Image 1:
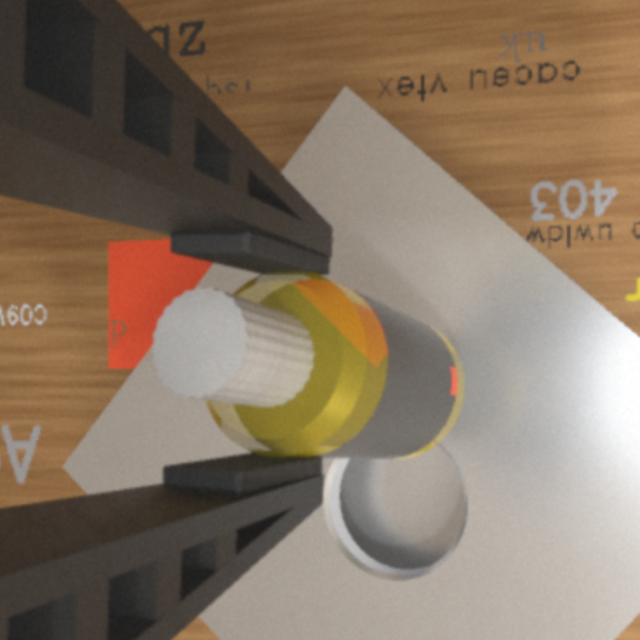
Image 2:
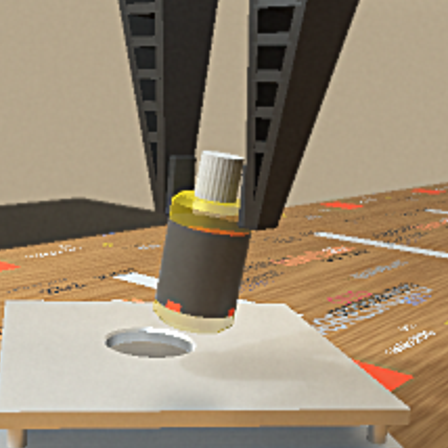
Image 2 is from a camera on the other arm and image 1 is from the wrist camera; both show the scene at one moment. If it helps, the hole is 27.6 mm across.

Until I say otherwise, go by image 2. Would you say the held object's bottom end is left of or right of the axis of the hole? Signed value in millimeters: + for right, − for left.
12

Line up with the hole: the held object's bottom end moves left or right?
Left

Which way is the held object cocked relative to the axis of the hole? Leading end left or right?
Left

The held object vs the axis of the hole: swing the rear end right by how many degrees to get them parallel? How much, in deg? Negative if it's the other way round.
-6

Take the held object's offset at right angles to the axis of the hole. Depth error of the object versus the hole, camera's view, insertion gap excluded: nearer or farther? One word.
nearer

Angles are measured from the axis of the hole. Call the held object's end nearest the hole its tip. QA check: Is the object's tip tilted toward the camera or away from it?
The tip is tilted 2° away from the camera.

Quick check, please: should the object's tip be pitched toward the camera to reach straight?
Yes
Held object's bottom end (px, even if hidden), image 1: x=404, y=389
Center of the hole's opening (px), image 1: x=394, y=502
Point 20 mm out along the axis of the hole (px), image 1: x=341, y=522
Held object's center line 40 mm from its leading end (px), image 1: x=250, y=354
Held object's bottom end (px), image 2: x=191, y=321
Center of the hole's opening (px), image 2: x=149, y=341
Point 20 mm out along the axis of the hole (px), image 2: x=153, y=280
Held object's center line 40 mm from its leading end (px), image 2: x=217, y=184
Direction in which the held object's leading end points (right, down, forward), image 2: [-0.15, 0.95, 0.26]
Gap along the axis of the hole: 13 mm
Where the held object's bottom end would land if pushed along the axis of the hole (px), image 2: x=188, y=365
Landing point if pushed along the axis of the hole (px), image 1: x=433, y=389

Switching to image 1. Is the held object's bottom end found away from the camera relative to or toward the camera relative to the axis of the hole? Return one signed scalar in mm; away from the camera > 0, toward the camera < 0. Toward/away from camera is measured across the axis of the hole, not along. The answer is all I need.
-12

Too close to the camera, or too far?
Too close.
